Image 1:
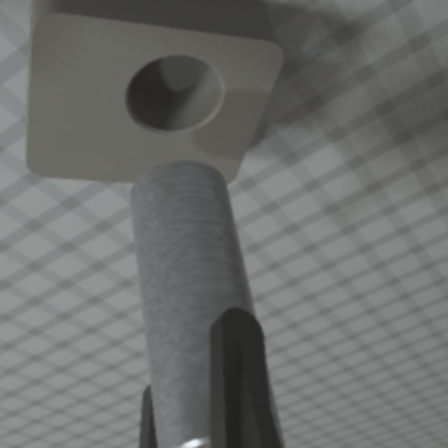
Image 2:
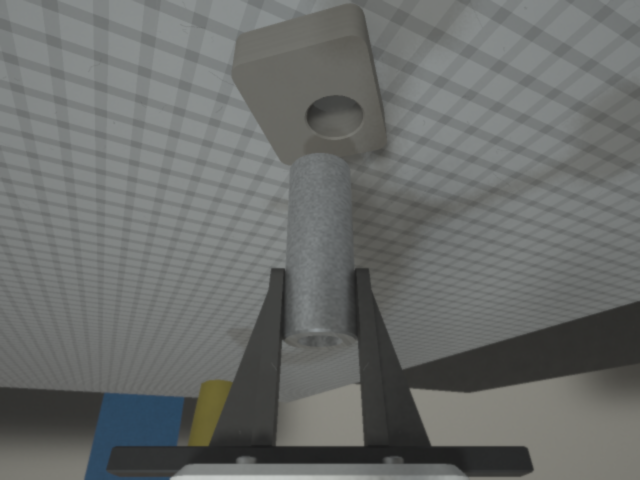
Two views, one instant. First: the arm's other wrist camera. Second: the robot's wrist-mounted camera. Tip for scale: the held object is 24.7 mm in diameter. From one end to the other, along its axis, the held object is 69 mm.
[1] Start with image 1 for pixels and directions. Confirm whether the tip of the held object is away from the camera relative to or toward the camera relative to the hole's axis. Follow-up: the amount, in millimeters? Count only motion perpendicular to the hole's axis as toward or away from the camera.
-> away, 5.5 mm
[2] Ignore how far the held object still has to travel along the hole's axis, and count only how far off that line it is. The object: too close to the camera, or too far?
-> Too far
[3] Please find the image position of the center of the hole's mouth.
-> [175, 97]
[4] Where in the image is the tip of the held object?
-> [178, 196]
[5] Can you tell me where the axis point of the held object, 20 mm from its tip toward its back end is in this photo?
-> [189, 260]
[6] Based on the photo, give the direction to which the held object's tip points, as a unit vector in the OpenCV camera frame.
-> [-0.14, -0.83, 0.54]
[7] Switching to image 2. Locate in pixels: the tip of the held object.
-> [320, 173]
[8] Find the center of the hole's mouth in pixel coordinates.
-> [334, 118]
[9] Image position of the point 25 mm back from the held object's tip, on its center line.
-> [320, 226]
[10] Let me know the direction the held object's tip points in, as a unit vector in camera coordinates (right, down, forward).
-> [0.00, -0.88, 0.47]
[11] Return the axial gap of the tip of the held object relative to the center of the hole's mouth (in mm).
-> 29.4 mm
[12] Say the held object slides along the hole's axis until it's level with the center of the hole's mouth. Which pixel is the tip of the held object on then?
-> [320, 119]
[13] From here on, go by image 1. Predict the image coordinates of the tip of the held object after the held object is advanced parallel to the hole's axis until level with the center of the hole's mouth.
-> [165, 115]
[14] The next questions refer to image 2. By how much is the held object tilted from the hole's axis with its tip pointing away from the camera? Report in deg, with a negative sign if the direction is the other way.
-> 0
